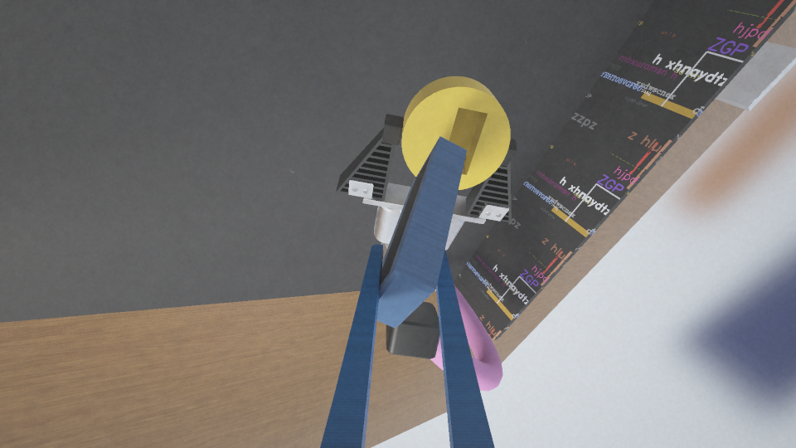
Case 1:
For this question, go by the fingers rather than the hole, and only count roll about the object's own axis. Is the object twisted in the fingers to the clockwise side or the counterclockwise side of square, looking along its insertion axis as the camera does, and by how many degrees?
the clockwise side, 23 degrees
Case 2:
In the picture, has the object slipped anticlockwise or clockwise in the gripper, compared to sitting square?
clockwise
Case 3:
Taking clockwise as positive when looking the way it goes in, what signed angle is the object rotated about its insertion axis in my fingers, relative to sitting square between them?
23°
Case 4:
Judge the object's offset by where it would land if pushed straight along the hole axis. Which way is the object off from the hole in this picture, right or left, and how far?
Left, 15.3 mm
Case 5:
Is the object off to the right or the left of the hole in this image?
The left
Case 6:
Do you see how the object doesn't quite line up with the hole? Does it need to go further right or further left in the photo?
It needs to go further right.
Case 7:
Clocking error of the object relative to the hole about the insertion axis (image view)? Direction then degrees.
CW 13 deg
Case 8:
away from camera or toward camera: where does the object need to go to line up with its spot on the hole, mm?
toward camera, 1.7 mm
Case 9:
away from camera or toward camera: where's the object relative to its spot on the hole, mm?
away from camera, 1.7 mm
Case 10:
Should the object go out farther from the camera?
No
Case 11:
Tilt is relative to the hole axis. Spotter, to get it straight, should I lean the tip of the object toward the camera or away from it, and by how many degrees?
Away from the camera, 6°
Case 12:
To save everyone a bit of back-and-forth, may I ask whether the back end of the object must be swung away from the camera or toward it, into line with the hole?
Toward
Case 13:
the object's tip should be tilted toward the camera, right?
no
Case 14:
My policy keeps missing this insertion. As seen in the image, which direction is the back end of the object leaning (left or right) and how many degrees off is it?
Left, 15 degrees
